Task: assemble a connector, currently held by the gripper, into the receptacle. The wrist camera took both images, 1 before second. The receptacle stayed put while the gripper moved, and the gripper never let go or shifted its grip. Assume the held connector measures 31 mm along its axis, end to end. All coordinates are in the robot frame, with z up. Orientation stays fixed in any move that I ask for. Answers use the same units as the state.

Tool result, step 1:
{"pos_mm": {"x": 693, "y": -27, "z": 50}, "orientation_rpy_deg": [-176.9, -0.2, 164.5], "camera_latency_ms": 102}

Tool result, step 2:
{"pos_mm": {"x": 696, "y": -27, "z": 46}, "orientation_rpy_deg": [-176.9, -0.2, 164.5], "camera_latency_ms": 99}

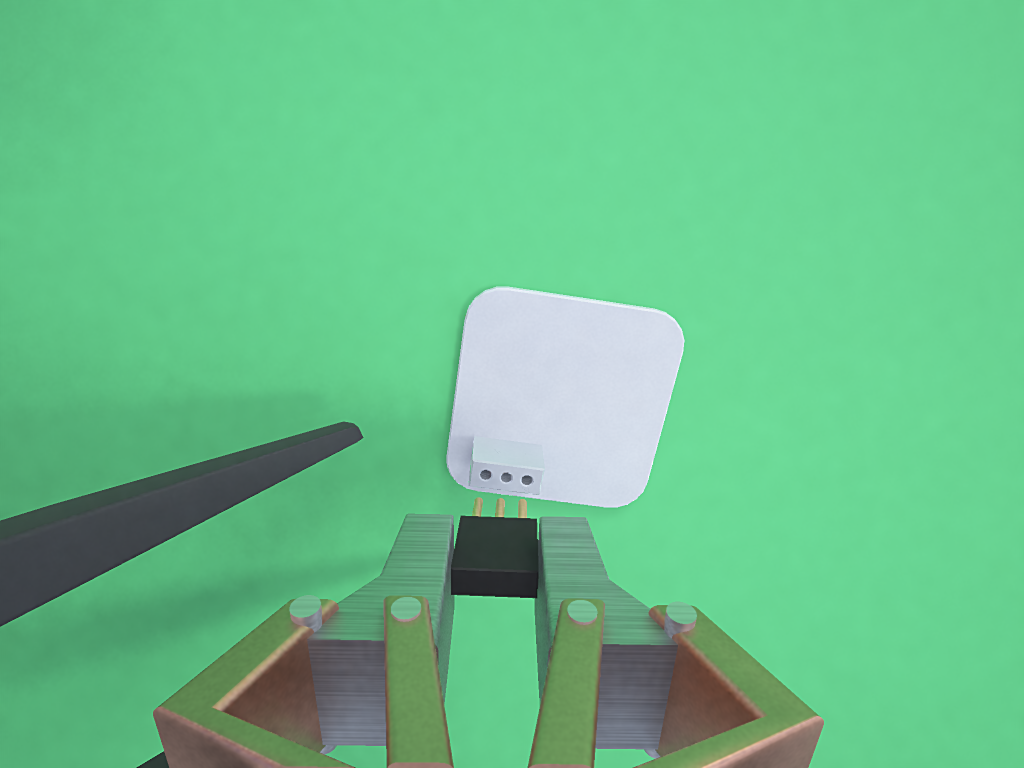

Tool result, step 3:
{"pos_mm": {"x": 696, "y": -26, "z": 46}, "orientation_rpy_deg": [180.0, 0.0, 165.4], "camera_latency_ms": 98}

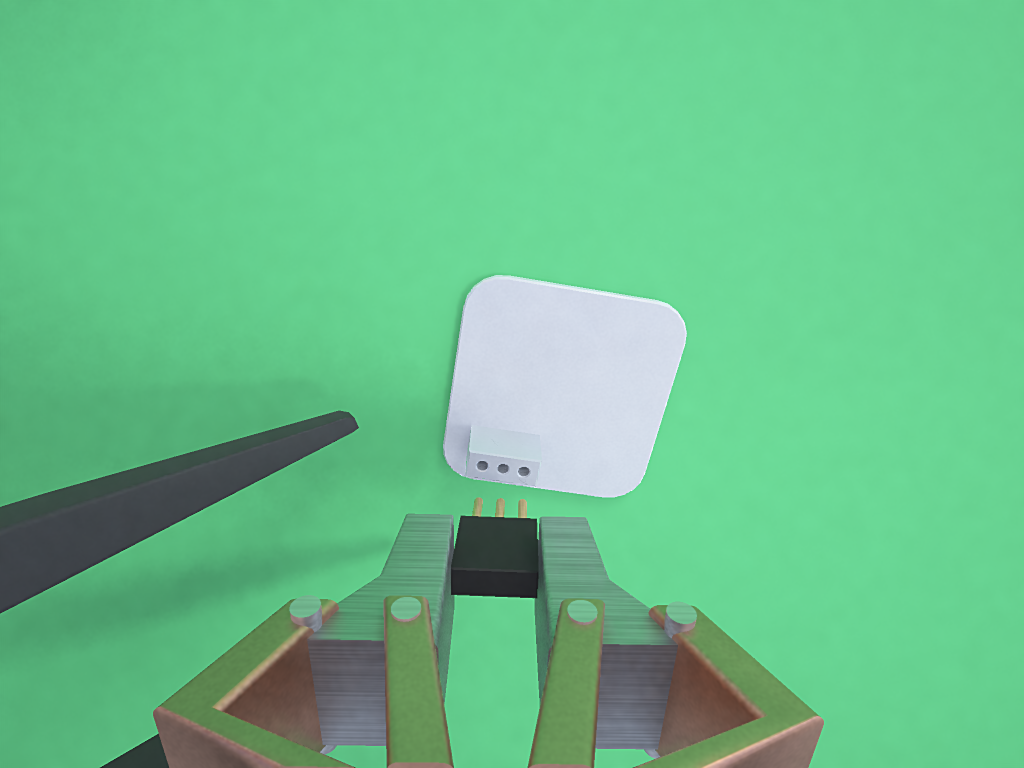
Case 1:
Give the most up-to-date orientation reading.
[180.0, 0.0, 165.4]
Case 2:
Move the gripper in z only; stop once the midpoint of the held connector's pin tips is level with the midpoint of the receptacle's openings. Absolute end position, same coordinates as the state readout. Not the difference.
{"x": 696, "y": -26, "z": 37}
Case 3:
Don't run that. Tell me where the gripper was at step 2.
{"x": 696, "y": -27, "z": 46}
